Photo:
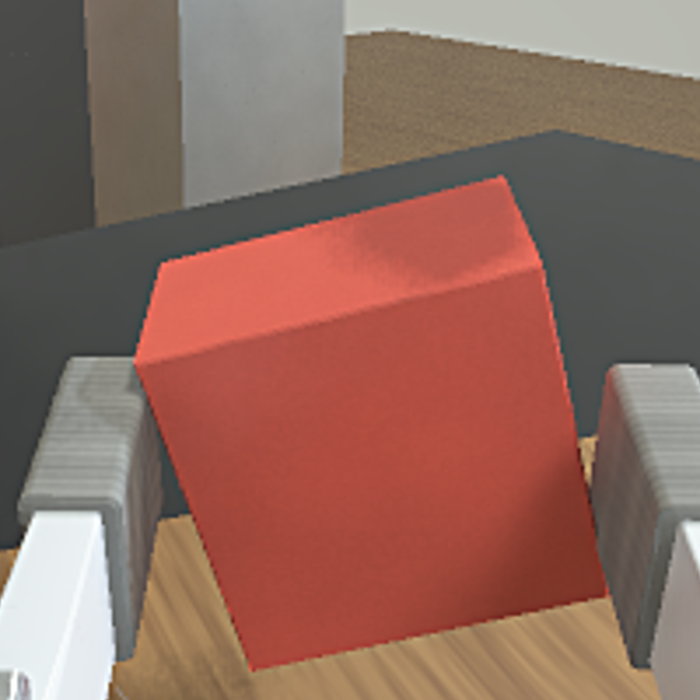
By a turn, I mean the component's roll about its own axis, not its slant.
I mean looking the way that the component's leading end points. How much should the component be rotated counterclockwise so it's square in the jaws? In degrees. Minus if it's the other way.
-15.8
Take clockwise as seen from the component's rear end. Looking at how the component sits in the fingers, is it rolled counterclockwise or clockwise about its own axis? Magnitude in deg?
15.8° counterclockwise
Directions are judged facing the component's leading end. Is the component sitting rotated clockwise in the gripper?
yes
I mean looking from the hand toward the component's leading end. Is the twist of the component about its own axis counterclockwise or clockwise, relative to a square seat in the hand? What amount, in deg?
15.8° counterclockwise
